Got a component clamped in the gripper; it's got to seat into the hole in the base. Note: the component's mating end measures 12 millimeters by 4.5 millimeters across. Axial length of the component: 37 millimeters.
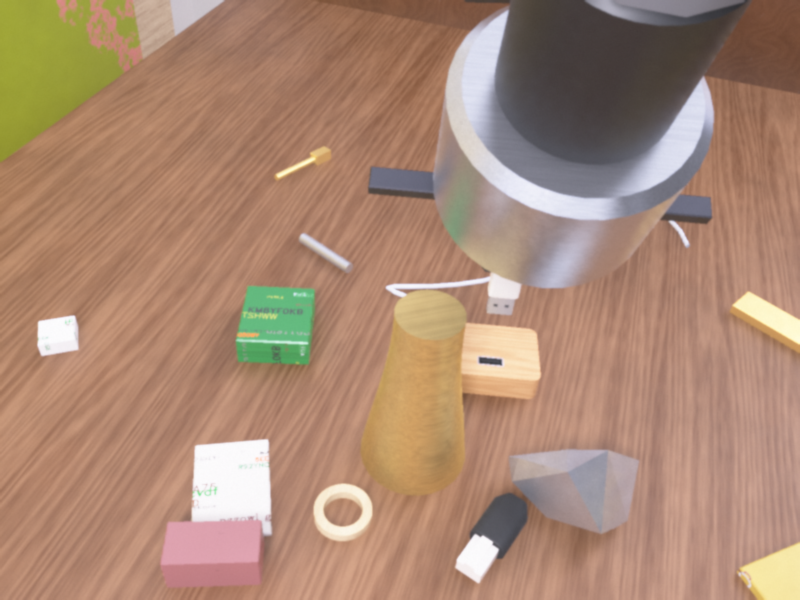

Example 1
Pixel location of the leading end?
[499, 311]

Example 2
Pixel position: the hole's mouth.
[490, 361]

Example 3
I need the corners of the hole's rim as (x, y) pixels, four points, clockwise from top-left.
[478, 356], [502, 358], [502, 366], [478, 363]

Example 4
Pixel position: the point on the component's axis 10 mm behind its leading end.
[502, 295]

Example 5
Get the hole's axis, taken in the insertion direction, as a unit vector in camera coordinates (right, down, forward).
[-0.07, 0.74, 0.67]

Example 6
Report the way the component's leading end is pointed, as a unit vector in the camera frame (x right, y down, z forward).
[-0.07, 0.74, 0.67]

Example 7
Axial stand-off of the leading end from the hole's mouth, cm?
3.9 cm

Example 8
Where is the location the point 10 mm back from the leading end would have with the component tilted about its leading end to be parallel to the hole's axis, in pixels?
[502, 296]

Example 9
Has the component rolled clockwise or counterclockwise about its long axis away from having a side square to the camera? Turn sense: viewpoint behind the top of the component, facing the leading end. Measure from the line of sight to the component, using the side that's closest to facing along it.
Counterclockwise

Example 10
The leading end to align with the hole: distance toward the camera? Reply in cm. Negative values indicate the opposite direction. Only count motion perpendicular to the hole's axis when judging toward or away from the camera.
-0.4

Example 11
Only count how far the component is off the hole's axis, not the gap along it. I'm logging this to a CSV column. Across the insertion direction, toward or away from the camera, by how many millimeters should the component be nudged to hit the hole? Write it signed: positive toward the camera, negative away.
-4

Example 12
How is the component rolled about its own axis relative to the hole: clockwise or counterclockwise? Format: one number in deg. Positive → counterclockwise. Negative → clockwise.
1
